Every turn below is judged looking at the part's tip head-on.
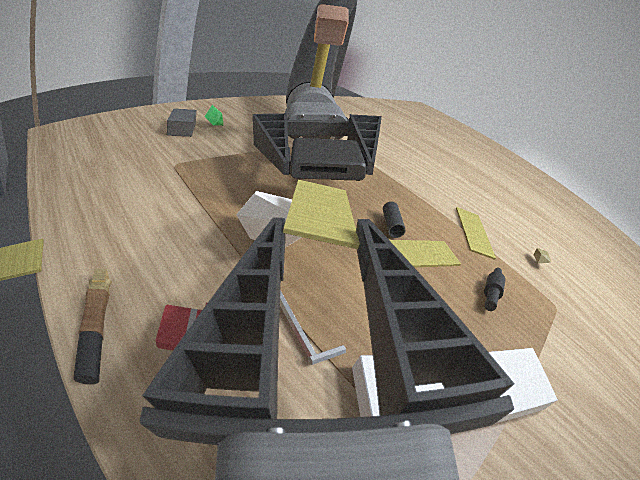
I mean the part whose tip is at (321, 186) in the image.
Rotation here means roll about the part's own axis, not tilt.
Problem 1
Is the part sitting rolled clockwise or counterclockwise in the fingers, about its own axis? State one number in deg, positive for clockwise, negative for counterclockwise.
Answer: -11
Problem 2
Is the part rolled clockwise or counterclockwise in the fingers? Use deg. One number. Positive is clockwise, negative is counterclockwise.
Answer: -11
